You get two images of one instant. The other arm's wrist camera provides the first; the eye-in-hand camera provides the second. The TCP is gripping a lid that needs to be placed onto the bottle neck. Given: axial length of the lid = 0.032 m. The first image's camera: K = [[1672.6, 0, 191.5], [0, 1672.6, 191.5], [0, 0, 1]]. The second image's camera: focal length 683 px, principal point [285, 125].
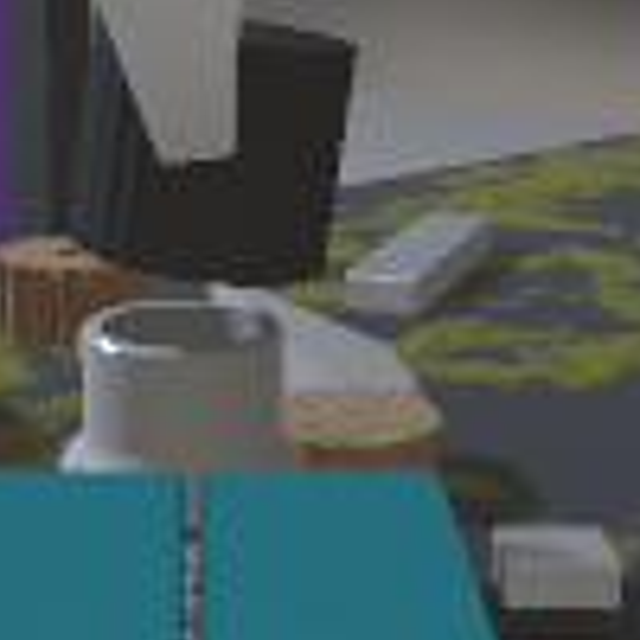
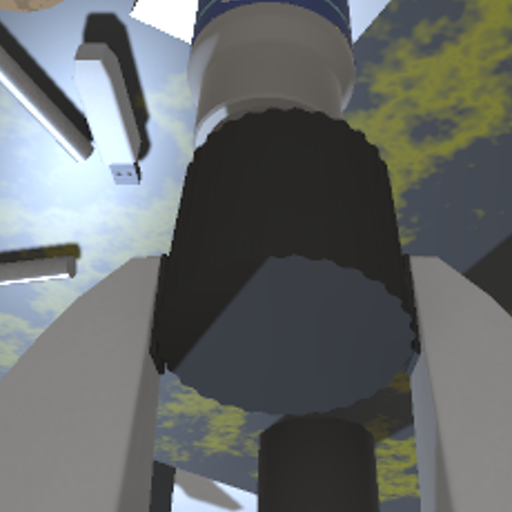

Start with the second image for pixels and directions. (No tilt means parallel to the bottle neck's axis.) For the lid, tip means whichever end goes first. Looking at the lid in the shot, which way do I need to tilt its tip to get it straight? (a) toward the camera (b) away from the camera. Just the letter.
a
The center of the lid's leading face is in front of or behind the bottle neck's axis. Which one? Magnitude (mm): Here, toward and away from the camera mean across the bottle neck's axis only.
In front, 2.2 mm
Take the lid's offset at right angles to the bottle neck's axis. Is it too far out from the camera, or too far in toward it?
Too far in toward the camera, 2.2 mm.
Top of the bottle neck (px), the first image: [182, 324]
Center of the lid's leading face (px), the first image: [195, 252]
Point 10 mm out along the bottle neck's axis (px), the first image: [181, 256]
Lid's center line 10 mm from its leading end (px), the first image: [205, 182]
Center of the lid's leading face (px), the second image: [287, 190]
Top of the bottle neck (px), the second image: [268, 151]
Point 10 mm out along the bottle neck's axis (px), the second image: [267, 192]
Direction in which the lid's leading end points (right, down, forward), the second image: [0.02, -0.60, 0.80]
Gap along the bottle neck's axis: 11.5 mm
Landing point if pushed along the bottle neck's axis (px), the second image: [287, 143]
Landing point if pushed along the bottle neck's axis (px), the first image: [196, 331]
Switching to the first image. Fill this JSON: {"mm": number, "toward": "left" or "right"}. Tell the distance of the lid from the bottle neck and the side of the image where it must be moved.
{"mm": 2.0, "toward": "left"}
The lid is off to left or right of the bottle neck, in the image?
Right
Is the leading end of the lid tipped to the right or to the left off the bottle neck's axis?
Left
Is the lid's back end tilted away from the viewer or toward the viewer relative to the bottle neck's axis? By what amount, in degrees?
0 degrees
